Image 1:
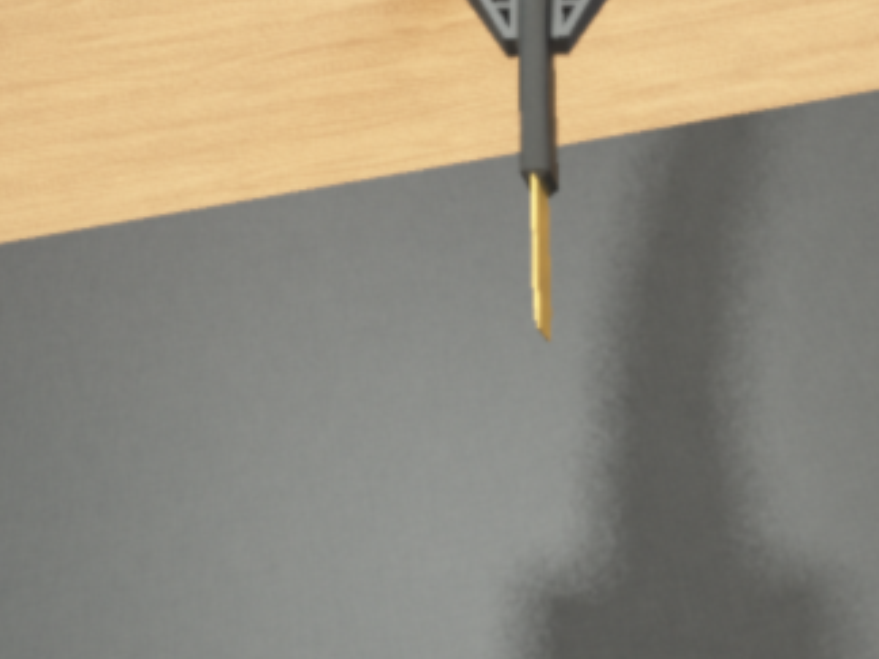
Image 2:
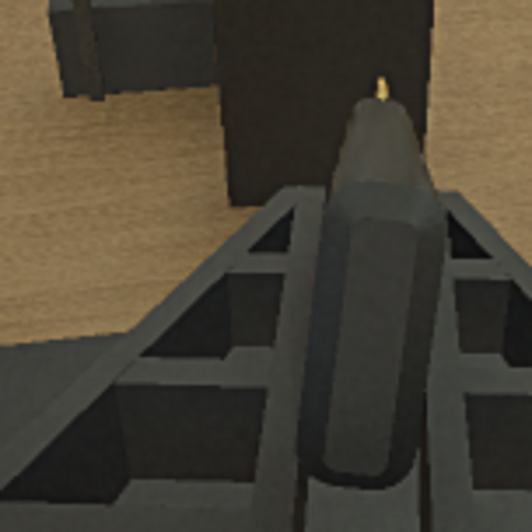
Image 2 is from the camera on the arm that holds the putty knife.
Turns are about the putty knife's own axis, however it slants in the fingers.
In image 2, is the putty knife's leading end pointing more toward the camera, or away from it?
away
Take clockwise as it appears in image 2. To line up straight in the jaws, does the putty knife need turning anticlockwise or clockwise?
anticlockwise
